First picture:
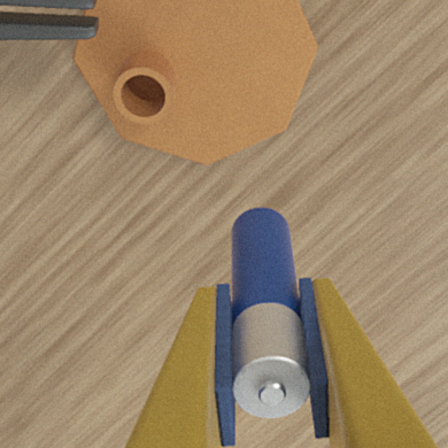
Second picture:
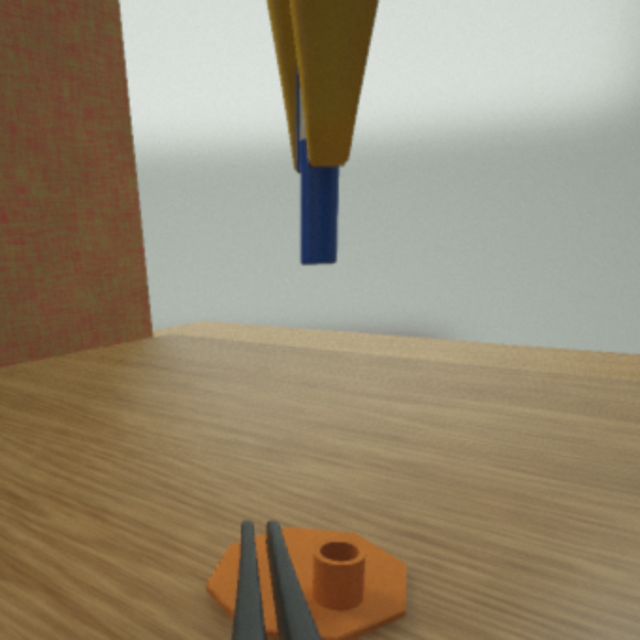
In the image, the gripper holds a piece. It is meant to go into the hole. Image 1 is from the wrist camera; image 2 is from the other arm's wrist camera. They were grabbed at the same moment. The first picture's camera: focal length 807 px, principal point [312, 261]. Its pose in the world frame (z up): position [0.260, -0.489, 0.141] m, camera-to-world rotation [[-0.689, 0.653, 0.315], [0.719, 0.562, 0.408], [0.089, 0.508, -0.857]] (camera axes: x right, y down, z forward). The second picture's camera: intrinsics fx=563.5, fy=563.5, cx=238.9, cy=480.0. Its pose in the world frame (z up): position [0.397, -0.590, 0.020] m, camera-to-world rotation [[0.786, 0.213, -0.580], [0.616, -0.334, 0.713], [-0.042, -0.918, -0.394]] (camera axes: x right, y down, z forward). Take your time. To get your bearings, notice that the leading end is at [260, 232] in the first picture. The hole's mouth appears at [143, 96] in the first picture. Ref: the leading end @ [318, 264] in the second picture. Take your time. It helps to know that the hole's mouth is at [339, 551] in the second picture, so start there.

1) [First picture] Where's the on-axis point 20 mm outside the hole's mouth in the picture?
[135, 124]
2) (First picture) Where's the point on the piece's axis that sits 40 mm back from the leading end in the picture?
[270, 371]
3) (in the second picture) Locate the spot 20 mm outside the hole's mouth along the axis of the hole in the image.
[341, 489]
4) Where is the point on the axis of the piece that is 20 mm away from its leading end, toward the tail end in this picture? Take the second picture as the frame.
[319, 185]
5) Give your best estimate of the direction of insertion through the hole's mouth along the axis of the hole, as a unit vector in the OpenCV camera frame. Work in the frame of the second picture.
[0.04, 0.92, 0.39]
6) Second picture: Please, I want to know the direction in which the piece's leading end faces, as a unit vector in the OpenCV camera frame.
[0.04, 0.92, 0.39]
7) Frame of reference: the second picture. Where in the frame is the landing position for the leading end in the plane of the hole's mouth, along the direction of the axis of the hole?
[315, 510]
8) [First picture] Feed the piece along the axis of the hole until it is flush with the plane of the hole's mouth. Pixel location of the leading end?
[250, 89]
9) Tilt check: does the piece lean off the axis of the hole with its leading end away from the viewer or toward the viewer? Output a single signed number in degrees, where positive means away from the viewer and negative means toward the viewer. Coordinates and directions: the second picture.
0
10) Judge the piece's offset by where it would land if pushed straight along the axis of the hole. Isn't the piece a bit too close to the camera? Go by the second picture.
No
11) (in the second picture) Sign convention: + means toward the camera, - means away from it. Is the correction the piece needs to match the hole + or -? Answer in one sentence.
The correction is +.
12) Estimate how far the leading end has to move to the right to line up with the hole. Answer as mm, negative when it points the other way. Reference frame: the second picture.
7.8
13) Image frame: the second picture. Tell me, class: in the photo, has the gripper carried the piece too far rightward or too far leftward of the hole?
It has carried it too far leftward.
